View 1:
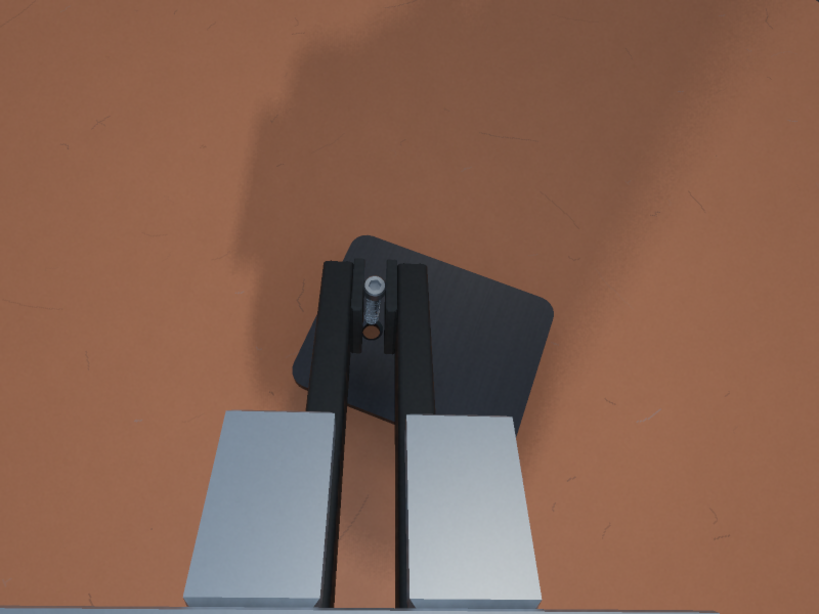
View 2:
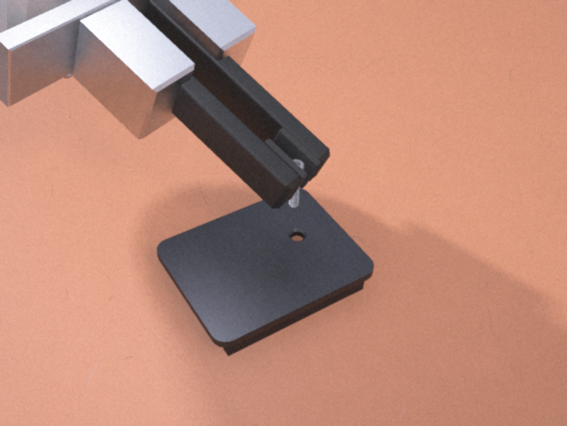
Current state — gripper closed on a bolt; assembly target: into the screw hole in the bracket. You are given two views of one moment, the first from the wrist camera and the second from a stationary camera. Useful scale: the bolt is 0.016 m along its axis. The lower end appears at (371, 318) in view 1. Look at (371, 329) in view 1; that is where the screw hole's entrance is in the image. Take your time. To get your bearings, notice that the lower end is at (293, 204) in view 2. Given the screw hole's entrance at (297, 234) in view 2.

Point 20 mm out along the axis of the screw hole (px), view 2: (300, 187)
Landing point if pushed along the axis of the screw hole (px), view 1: (371, 337)
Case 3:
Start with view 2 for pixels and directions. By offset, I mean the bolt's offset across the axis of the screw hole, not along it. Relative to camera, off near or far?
Far
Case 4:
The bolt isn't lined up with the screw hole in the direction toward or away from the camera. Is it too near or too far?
Too far
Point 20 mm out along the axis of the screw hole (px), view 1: (372, 294)
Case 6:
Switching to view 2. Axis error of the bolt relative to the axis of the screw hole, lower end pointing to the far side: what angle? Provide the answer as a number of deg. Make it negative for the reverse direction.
2
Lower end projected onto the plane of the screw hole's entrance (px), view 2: (292, 231)
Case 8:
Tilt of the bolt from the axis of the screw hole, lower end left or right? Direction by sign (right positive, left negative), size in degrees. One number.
0
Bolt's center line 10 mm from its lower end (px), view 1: (373, 299)
